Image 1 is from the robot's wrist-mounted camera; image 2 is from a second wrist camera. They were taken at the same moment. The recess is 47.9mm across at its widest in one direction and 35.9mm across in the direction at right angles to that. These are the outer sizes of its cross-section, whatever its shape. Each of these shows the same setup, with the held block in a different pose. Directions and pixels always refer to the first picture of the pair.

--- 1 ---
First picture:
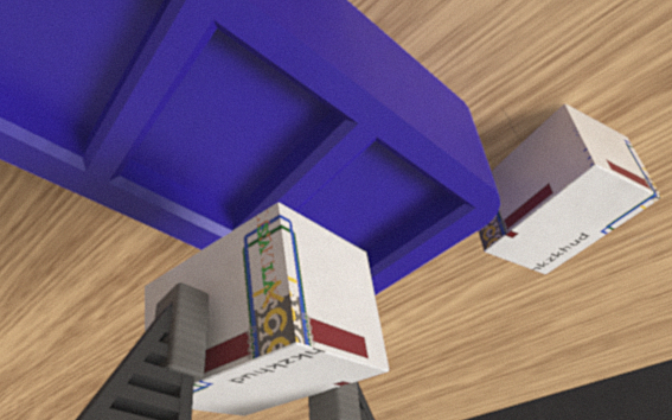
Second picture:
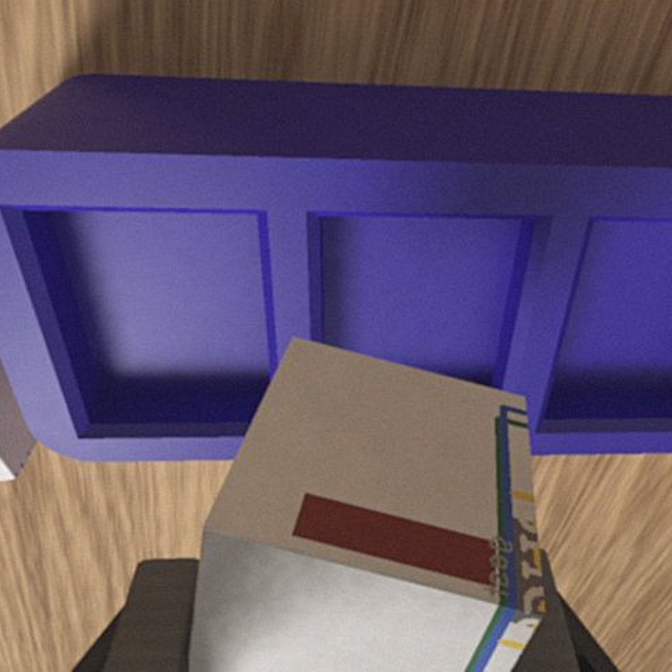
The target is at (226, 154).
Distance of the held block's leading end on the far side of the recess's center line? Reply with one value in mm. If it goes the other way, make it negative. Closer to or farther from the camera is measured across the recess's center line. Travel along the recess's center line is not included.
6
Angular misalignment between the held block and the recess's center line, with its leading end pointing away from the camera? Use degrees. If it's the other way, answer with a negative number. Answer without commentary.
-10
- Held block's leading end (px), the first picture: (252, 268)
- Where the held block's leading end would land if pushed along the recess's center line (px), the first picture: (254, 173)

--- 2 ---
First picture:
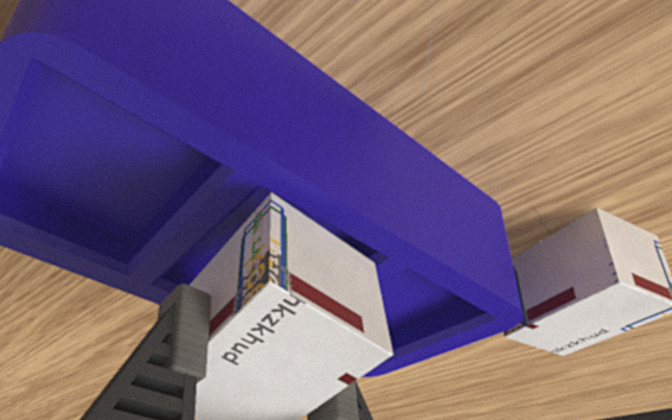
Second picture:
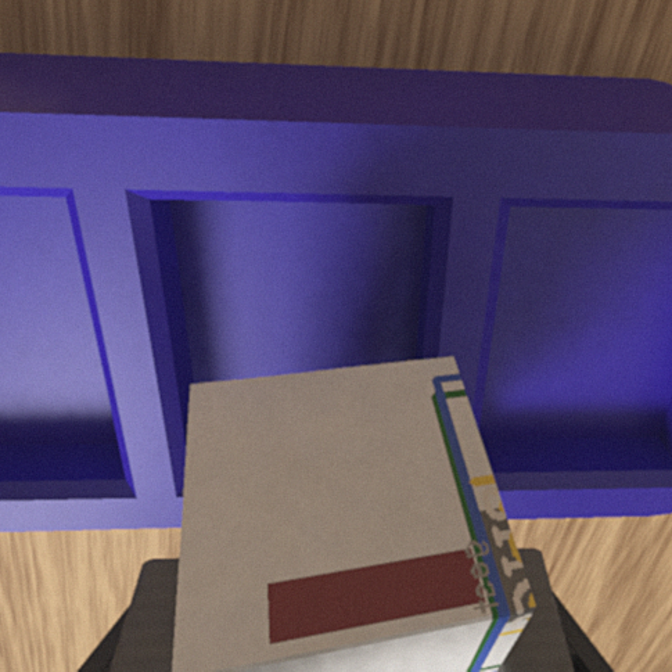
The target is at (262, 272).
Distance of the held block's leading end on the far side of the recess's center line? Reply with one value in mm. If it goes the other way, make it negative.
-10
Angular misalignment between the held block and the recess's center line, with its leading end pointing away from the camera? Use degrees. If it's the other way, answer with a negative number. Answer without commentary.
17
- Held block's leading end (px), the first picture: (266, 286)
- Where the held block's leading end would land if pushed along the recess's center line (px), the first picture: (269, 250)

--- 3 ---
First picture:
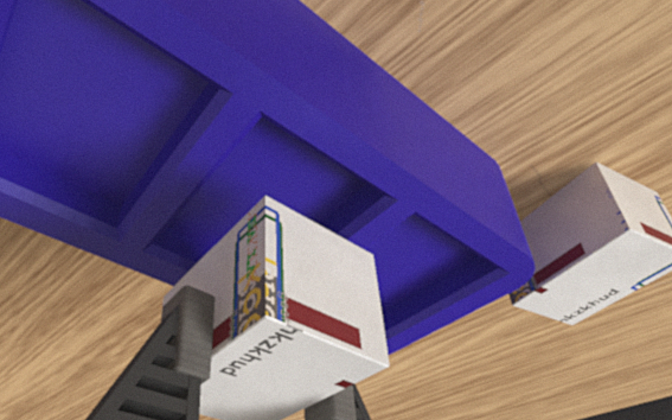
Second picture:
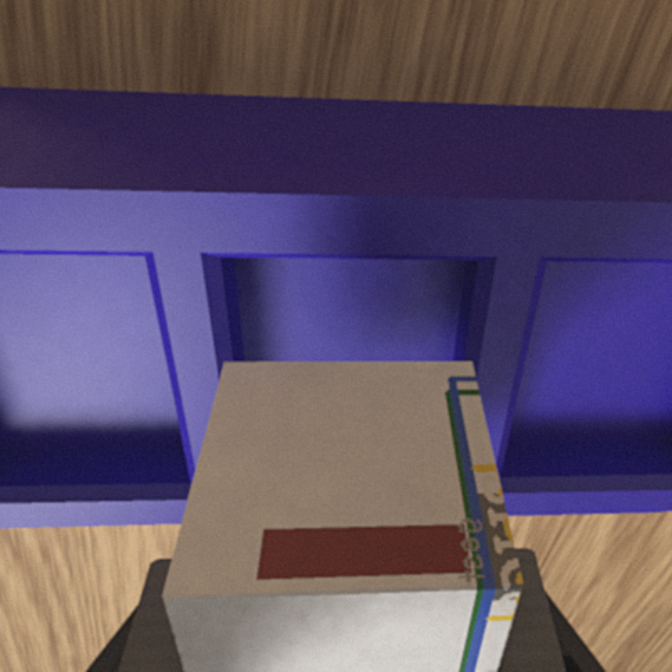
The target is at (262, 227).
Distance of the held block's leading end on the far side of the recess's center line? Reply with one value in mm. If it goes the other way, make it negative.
0
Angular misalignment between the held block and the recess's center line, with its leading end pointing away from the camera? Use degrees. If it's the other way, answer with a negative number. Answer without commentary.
0
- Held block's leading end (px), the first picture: (262, 276)
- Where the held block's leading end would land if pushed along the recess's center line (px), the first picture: (262, 227)

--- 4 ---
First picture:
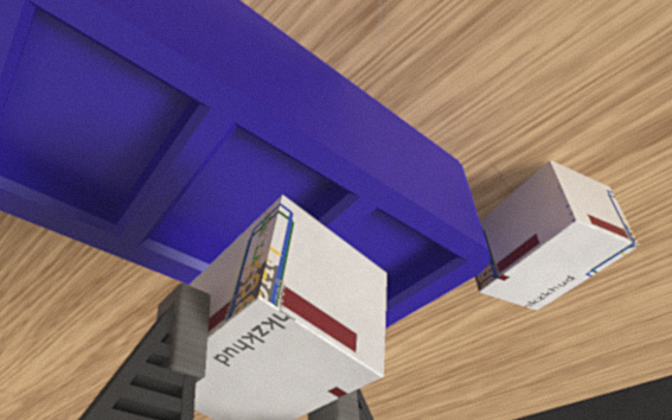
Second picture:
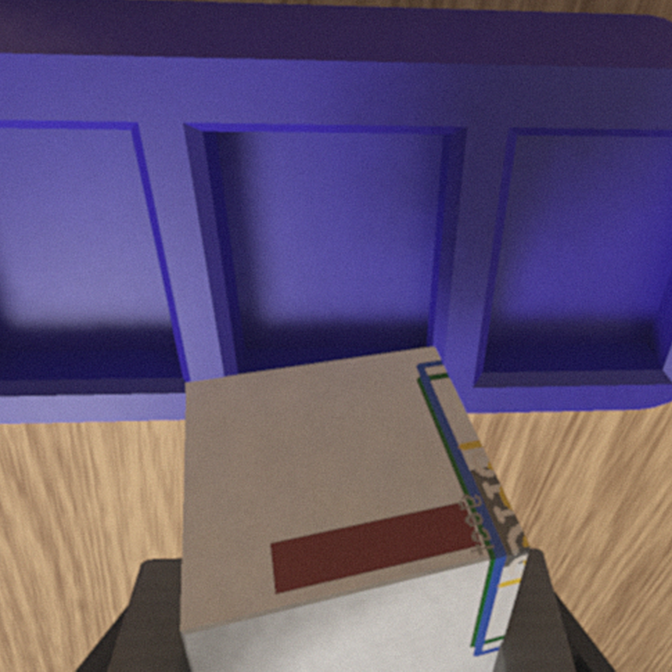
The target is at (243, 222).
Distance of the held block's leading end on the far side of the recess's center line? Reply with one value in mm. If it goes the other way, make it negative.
-10
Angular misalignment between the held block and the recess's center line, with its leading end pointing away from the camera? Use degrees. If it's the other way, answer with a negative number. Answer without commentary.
7
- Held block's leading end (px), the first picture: (276, 283)
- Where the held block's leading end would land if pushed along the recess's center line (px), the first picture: (274, 195)

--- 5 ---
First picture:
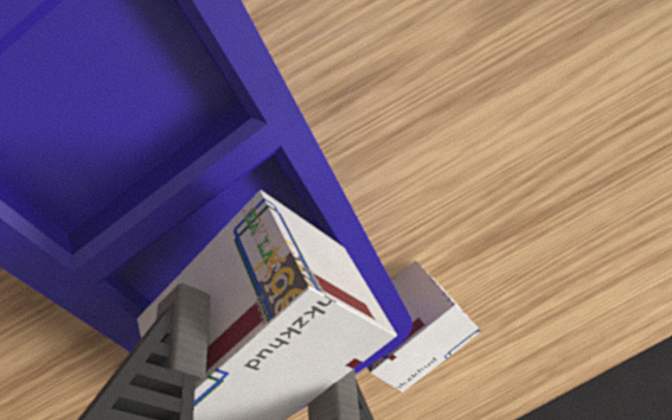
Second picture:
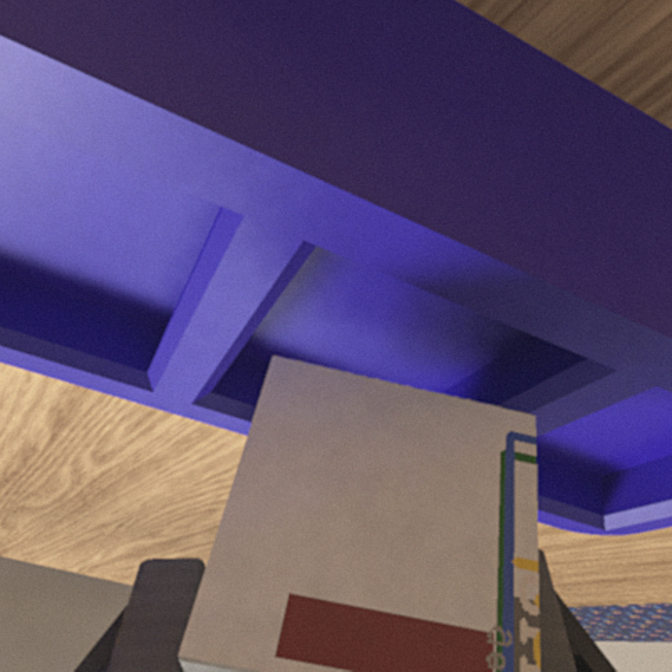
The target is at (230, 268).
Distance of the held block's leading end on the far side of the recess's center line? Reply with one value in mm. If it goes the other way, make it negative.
-3
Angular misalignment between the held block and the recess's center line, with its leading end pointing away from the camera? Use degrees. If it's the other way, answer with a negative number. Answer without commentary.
-3
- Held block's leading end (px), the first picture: (241, 282)
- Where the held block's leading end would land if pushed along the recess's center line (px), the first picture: (230, 259)

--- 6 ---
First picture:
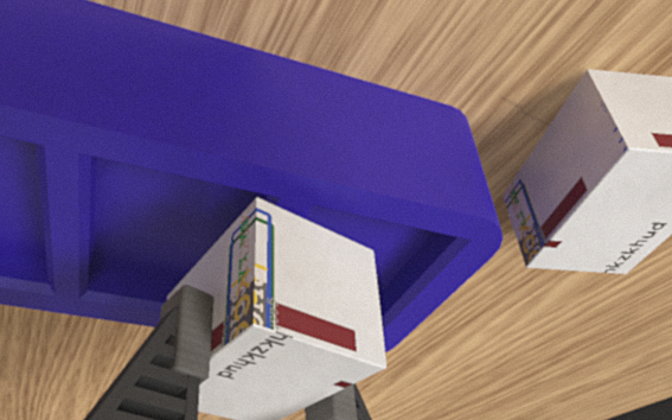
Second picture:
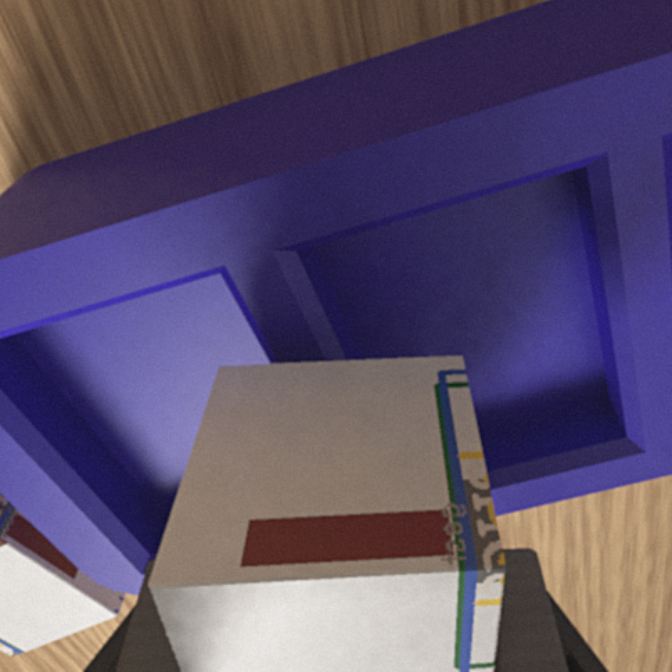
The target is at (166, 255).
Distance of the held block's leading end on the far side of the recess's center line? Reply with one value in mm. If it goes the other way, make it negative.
-4
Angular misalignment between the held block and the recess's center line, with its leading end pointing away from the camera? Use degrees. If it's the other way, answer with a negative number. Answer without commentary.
-2
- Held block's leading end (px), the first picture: (263, 274)
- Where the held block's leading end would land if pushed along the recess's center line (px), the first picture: (263, 252)
